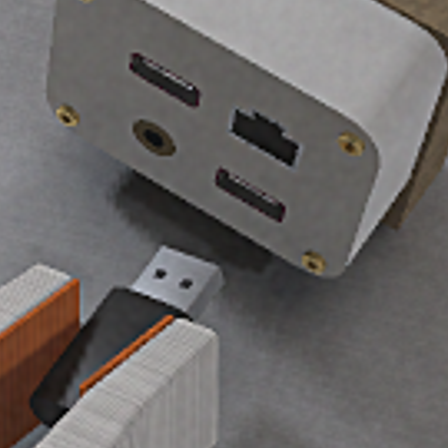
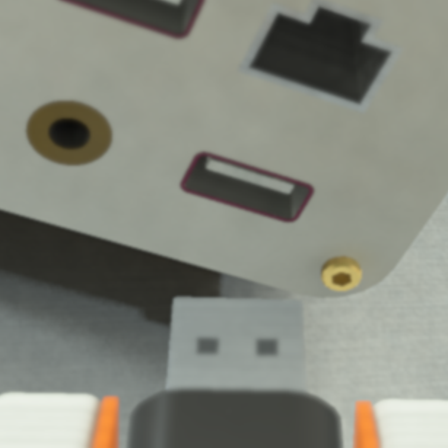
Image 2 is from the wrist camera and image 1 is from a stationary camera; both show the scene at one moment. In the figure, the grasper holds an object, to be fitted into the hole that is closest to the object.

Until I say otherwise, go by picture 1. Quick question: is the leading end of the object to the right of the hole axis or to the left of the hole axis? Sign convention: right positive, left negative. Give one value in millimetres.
-0.7
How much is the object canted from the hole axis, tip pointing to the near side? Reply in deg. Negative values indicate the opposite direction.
0
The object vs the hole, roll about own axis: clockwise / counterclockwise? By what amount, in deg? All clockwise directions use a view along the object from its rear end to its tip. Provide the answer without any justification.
counterclockwise, 21°
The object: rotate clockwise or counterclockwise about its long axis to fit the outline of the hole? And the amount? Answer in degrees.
clockwise, 21°
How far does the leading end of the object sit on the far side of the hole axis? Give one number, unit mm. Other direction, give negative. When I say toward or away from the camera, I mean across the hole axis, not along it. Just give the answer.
0.3
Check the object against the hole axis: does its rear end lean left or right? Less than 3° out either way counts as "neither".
neither
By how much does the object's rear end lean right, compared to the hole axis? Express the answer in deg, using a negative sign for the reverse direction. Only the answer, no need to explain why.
0
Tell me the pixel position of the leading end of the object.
(193, 263)
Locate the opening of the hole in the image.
(250, 195)
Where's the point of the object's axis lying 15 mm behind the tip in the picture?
(146, 326)
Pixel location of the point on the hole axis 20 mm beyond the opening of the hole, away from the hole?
(188, 277)
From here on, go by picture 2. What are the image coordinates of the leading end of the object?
(237, 313)
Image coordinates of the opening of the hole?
(247, 187)
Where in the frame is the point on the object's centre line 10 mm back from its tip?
(236, 403)
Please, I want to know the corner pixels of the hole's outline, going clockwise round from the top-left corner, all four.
(200, 153), (311, 188), (292, 220), (182, 187)
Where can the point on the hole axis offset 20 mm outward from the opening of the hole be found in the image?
(245, 338)
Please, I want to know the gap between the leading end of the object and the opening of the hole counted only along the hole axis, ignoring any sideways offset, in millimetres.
17.2 mm
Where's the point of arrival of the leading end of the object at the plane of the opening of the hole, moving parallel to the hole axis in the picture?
(240, 186)
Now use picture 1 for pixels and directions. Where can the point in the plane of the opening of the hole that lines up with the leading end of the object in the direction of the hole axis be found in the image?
(246, 193)
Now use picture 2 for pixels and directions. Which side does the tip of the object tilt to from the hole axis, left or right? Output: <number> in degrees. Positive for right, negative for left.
0
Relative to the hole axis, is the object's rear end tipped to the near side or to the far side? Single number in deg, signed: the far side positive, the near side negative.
0
